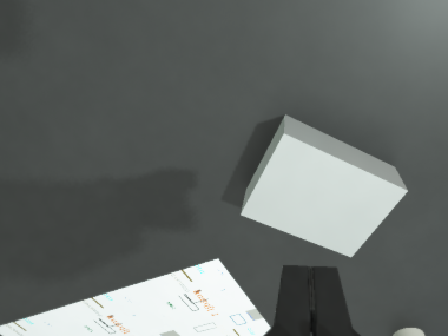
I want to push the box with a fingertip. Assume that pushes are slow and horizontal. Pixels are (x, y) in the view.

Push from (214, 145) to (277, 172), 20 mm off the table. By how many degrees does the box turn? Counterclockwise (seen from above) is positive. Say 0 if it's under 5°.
0
